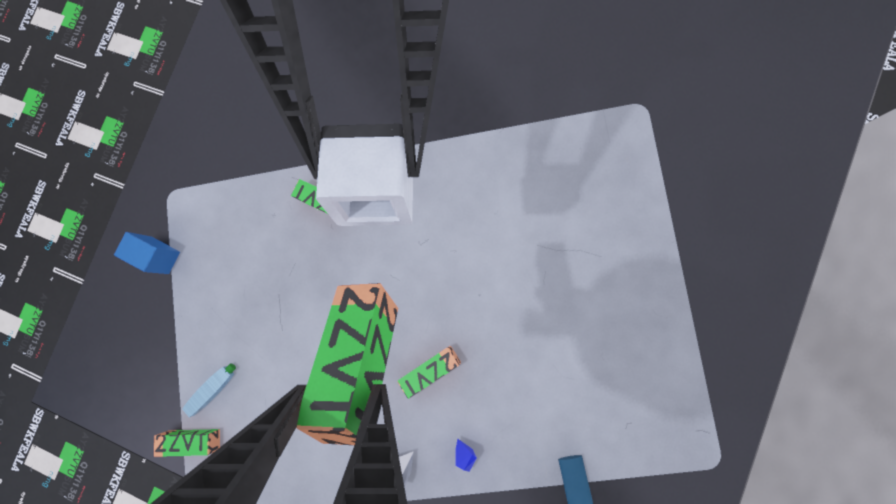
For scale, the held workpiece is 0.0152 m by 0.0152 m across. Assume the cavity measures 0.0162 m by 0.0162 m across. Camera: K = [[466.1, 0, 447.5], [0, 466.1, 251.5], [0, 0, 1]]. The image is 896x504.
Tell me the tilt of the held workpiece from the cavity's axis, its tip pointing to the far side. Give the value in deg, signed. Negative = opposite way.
19

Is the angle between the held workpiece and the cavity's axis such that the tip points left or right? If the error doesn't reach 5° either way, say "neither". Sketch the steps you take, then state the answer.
Tip at [369, 295]
30 mm back along its center line: [346, 384]
If it were straight, that would be at [365, 391]
The difference has a component of 19.0 px left
At about 3.39 px/mm, that's 19.0 / 3.39 = 5.6 mm
Its rear end leans asin(5.6 / 30) = 11° that way, so its tip points right
=> Right

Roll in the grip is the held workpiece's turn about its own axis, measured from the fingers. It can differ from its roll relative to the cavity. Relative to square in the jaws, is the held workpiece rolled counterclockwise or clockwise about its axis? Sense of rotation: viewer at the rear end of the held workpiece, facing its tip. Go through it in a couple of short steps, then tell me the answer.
Across its tip, its midline runs from [350, 296] to [388, 294]
Square in the fingers, that would run from [348, 293] to [390, 297]
So it's rolled about 16° counterclockwise
=> Counterclockwise

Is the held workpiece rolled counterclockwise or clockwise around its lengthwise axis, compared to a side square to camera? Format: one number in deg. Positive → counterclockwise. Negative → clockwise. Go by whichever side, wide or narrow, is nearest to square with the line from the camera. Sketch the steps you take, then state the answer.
Across its tip, its midline runs from [350, 296] to [388, 294]
Square to the camera, that would run from [348, 290] to [389, 300]
So it's rolled about 31° counterclockwise
=> 31

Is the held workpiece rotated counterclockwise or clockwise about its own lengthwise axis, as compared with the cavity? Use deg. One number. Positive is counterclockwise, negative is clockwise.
15

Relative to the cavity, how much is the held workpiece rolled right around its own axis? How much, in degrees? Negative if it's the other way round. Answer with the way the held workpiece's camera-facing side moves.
-15

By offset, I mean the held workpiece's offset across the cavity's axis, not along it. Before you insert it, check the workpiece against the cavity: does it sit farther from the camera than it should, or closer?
Farther

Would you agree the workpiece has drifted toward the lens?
No

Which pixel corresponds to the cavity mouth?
[367, 211]

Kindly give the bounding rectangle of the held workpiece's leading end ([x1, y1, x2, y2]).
[340, 283, 396, 307]

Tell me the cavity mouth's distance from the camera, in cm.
15.3 cm

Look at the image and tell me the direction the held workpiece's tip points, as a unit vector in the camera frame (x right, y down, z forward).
[0.12, -0.80, 0.58]

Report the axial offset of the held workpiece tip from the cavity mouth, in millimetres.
25.6

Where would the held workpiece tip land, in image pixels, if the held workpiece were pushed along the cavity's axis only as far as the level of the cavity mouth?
[372, 221]
